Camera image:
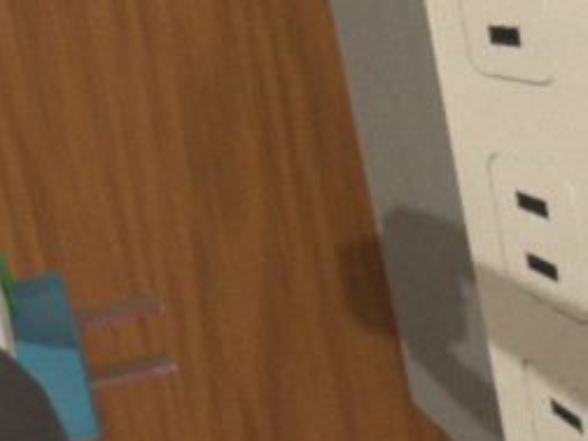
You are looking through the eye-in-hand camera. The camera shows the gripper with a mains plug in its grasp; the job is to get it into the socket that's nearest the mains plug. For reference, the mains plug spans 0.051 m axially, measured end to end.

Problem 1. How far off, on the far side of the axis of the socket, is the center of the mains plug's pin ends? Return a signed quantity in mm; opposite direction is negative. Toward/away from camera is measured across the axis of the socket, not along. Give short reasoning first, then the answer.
Tip at [165, 331], socket at [536, 236]
Gap along the axis ≈ 70.1 mm
Pushed straight in, it lands at [520, 230]
Its miss has a component of 12.9 px further from the camera
Scale that way ≈ 2.95 px/mm
Offset = 12.9 / 2.95 = 4.4 mm
Answer: +4.4
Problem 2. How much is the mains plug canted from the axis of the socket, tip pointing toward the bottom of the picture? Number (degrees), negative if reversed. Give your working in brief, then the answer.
Tip at [165, 331]
20 mm back along its center line: [66, 353]
If it were straight, that would be at [68, 358]
The difference has a component of 5.3 px toward the top of the picture
At about 5.18 px/mm, that's 5.3 / 5.18 = 1.0 mm
Its tail end leans asin(1.0 / 20) = 3° that way, so its tip points toward the bottom of the picture
Answer: +3
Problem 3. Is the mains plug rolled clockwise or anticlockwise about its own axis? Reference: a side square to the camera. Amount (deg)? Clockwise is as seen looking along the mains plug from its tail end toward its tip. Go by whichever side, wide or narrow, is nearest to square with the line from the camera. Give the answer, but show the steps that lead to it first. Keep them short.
Across its tip, its midline runs from [158, 298] to [172, 363]
Square to the camera, that would run from [155, 295] to [175, 367]
So it's rolled about 27° clockwise
Answer: 27° clockwise
